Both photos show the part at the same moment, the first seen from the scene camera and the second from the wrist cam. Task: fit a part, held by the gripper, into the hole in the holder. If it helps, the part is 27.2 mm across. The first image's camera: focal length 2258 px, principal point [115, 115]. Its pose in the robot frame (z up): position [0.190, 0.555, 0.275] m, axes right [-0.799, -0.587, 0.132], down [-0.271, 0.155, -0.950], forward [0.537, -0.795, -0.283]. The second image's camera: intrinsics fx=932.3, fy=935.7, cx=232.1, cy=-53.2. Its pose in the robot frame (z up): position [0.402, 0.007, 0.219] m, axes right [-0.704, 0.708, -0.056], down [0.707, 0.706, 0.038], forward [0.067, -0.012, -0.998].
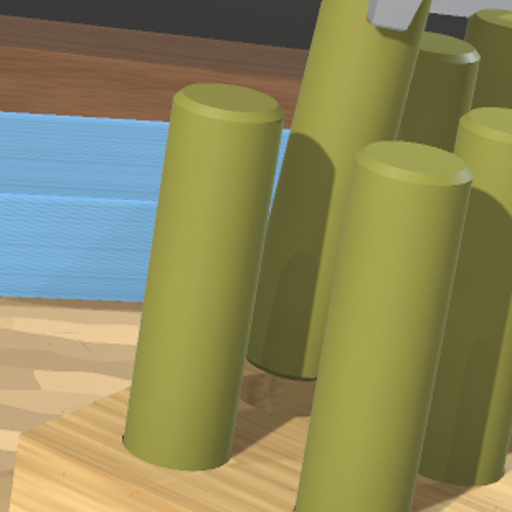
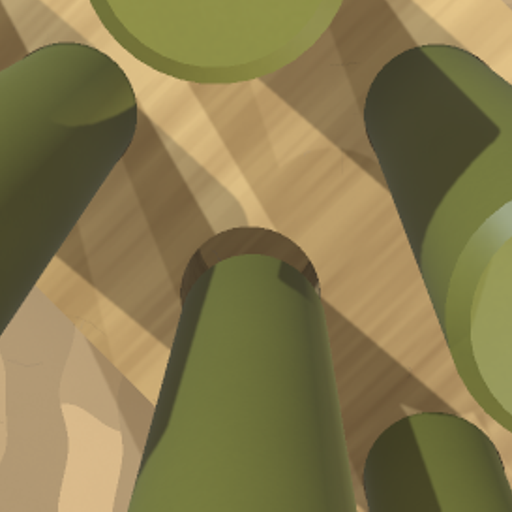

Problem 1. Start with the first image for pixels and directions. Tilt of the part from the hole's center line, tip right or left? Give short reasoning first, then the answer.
Tip at [285, 362]
50 mm back along its center line: [329, 189]
If it were straight, that would be at [315, 186]
The difference has a component of 14.6 px right
At about 3.84 px/mm, that's 14.6 / 3.84 = 3.8 mm
Its tail end leans asin(3.8 / 50) = 4° that way, so its tip points left
So: left
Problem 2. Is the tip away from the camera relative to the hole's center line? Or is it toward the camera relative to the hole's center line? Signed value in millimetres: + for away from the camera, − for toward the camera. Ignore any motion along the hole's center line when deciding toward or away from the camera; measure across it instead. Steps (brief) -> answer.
The first image: tip at [285, 362], hole at [284, 394]
The second image: tip at [253, 324], hole at [250, 296]
Let g be the gap along the axis, d the offset away from the first image's camera, and s the offset to the right in the first image
s ≈ -1.0 mm
In the first image it looks 8.6 mm out along the axis: 0.92 g + 0.39 d = 8.6
In the second image it looks 1.0 mm across the axis (right is positive): -0.98 d + 0.2 s = 1.0
Solving: g = 9.9 mm, d = -1.2 mm
So: -1.2
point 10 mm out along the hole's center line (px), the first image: [289, 360]
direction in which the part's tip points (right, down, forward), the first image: [-0.21, 0.94, 0.28]
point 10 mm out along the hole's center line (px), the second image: [248, 318]
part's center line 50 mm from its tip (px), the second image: [246, 462]
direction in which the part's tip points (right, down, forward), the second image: [0.04, 0.04, 1.00]
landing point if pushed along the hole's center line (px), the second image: [254, 302]
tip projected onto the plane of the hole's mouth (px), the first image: [280, 395]
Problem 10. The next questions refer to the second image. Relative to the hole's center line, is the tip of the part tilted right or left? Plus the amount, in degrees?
left, 1°
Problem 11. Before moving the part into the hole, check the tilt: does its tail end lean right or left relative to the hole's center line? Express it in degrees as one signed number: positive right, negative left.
+1
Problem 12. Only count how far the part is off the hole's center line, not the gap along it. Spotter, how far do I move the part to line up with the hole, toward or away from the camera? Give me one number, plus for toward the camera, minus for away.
+1.2 mm
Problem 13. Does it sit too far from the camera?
Yes.
